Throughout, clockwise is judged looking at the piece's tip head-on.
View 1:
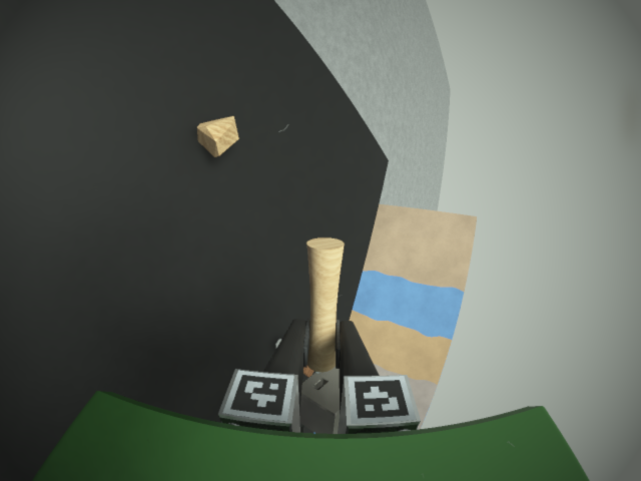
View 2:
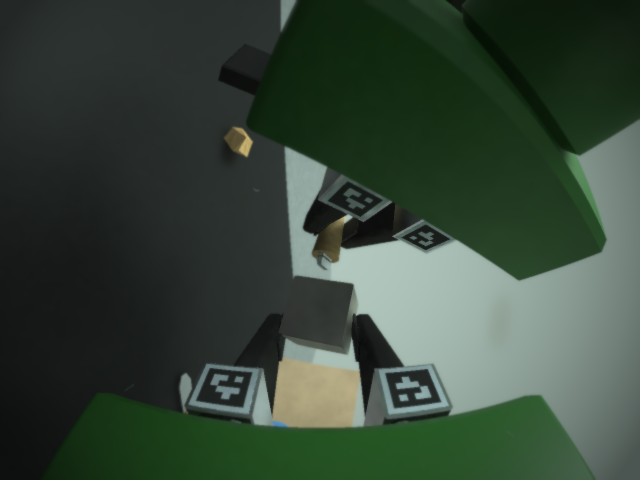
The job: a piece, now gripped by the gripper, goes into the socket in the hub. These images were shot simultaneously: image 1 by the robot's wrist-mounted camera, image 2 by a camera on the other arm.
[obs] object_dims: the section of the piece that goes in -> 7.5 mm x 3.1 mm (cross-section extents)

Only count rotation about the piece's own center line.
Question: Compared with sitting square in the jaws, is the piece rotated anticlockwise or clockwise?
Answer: Clockwise

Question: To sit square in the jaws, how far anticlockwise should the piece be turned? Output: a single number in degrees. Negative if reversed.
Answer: 30
